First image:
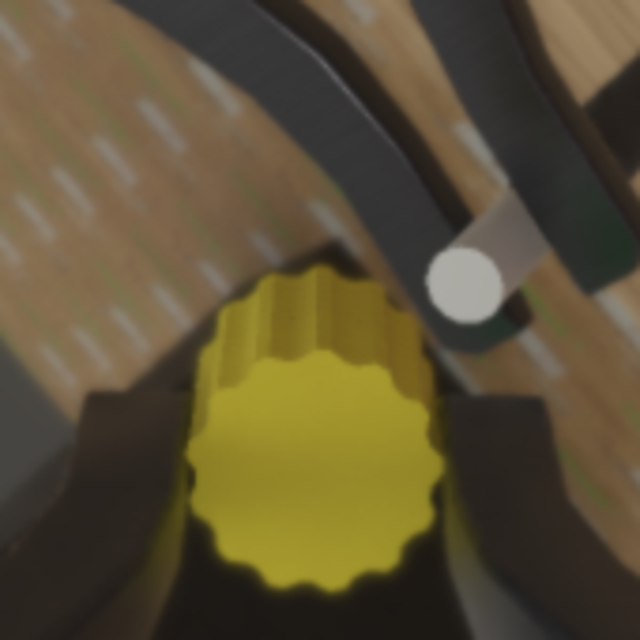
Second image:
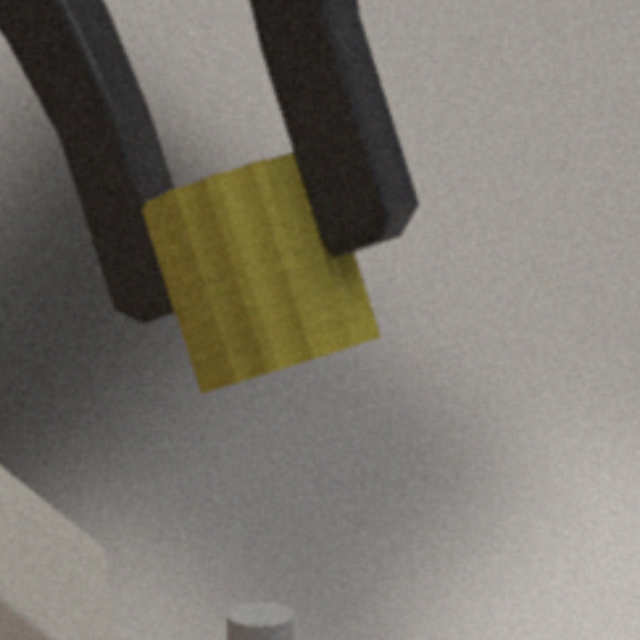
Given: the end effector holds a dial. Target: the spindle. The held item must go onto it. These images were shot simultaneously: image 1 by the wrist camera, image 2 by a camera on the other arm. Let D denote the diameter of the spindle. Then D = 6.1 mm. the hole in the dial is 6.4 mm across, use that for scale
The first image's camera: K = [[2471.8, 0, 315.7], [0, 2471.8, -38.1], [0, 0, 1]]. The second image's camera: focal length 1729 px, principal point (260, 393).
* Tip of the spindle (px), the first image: (464, 285)
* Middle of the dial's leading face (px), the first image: (315, 377)
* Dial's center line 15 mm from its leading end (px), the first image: (314, 461)
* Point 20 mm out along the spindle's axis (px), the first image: (377, 373)
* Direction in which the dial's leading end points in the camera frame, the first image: [0.00, -0.19, 0.98]
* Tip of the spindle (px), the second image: (260, 614)
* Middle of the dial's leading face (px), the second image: (291, 365)
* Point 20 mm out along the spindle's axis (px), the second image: (260, 396)
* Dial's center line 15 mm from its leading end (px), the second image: (238, 197)
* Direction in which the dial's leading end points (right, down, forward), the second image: [0.30, 0.95, 0.02]
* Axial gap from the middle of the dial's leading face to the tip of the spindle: 23.2 mm
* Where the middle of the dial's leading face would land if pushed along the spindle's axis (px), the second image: (290, 623)
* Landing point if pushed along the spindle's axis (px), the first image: (422, 275)

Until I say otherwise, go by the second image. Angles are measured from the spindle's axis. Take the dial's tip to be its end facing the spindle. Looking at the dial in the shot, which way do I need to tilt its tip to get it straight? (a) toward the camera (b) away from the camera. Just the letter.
b

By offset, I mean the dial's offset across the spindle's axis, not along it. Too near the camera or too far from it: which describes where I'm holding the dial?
Too near the camera.

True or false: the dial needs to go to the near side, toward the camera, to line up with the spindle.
False

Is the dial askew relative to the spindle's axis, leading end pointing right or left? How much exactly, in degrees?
Right, 18°
